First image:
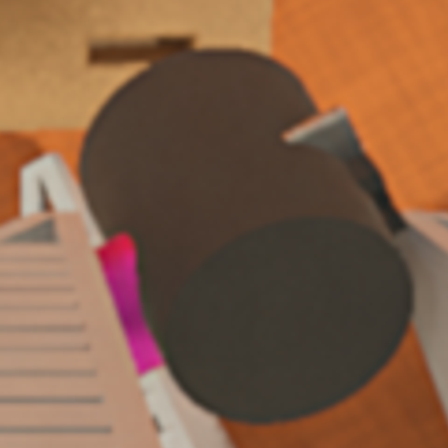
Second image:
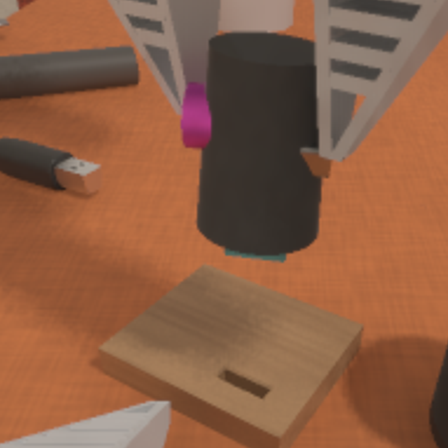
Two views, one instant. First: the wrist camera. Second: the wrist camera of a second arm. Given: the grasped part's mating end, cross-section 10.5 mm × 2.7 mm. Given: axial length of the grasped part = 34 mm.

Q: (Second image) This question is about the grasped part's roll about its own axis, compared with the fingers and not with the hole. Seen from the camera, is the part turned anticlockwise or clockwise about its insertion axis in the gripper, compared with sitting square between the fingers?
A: Anticlockwise
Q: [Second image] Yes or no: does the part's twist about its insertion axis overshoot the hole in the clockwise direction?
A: No
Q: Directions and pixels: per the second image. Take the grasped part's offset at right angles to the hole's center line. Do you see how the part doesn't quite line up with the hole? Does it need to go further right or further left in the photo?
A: It needs to go further left.
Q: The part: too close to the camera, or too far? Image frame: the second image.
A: Too far
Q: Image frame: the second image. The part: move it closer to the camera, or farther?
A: Closer
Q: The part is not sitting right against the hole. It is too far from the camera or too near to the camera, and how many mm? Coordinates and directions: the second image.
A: Too far from the camera, by 2.6 mm.
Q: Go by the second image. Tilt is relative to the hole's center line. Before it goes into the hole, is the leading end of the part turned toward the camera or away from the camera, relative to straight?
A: away
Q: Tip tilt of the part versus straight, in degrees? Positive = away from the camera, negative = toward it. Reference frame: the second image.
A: +2°
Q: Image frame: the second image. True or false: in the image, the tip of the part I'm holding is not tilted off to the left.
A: False
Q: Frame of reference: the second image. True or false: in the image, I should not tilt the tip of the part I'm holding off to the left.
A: True
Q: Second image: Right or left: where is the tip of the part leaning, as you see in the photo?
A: left
